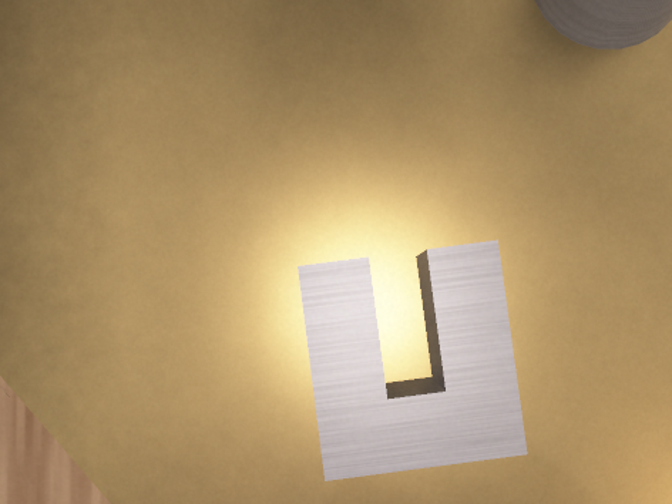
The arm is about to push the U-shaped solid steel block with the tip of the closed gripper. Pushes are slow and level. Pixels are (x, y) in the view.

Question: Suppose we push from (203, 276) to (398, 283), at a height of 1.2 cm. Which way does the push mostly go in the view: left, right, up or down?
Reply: right

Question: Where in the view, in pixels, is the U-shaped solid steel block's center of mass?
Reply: (408, 362)

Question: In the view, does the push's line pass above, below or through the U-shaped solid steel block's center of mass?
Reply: Above it

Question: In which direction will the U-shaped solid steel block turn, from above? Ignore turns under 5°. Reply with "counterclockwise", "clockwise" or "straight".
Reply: clockwise
